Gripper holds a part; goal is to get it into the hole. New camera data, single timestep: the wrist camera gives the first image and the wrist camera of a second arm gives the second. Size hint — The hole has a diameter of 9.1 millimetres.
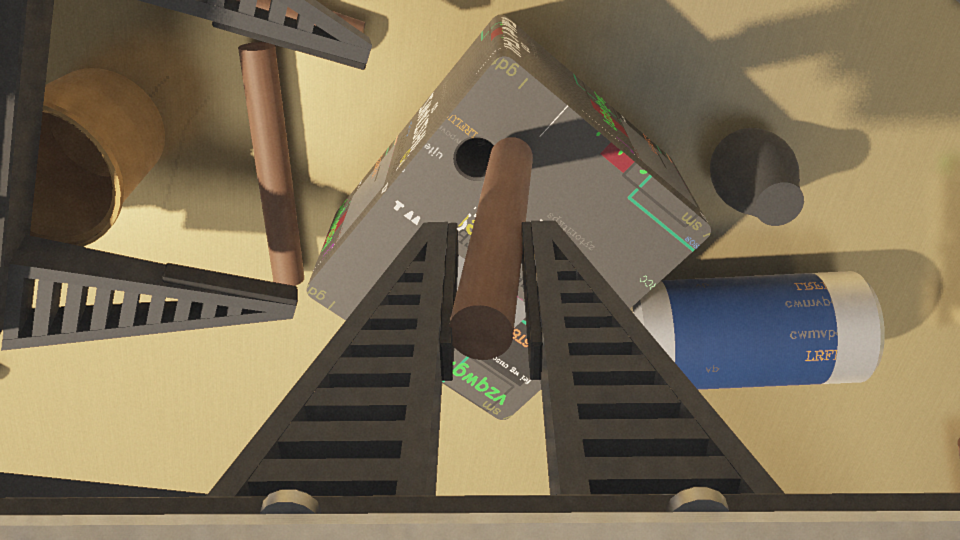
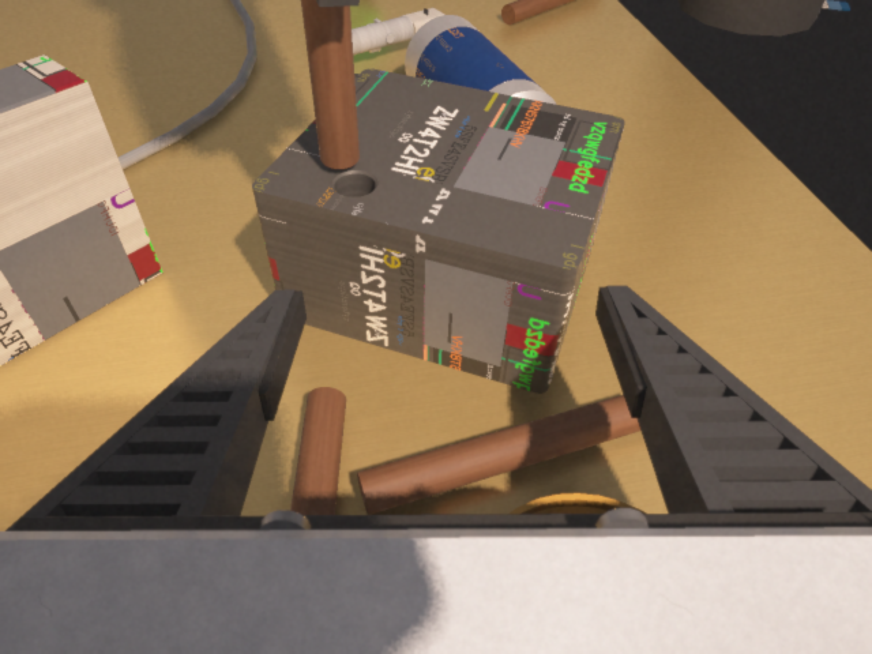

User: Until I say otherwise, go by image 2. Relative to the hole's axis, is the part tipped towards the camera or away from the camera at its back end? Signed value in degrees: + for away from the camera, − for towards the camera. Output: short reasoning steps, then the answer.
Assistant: If it were straight, the part would be seen about 58° from end-on
It's seen about 52° from end-on
Its back end leans 58 - 52 = 6° towards the camera, so its leading end points away from the camera
Answer: -6
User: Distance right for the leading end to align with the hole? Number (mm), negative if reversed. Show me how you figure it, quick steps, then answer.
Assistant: Leading end at (339, 156), hole at (354, 183)
Gap along the axis ≈ 2.7 mm
Pushed straight in, it lands at (341, 166)
Its miss has a component of 12.3 px left
Scale that way ≈ 4.51 px/mm
Offset = 12.3 / 4.51 = 2.7 mm
Answer: 2.7
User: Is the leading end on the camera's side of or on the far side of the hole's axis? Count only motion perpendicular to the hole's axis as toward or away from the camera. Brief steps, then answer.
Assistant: Image 2: leading end at (339, 156), hole at (354, 183)
Image 1: leading end at (511, 157), hole at (477, 158)
Let g be the gap along the axis, d the offset away from image 2's camera, and s the offset to the right in image 2
s ≈ -2.7 mm
In image 2 it looks 6.1 mm out along the axis: 0.82 g + 0.57 d + 0.01 s = 6.1
In image 1 it looks 7.1 mm across the axis (right is positive): 0.99 d - 0.17 s = 7.1
Solving: g = 2.8 mm, d = 6.7 mm
Answer: Far side
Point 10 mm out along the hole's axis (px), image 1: (476, 177)
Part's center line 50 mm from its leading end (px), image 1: (490, 275)
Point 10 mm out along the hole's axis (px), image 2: (351, 143)
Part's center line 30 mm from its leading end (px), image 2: (327, 24)
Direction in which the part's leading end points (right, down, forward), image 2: [-0.04, 0.61, 0.79]
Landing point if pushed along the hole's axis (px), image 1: (511, 152)
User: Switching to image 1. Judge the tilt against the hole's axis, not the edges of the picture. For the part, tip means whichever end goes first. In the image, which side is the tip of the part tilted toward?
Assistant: Right
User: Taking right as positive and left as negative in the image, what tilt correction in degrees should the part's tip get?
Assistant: -5°
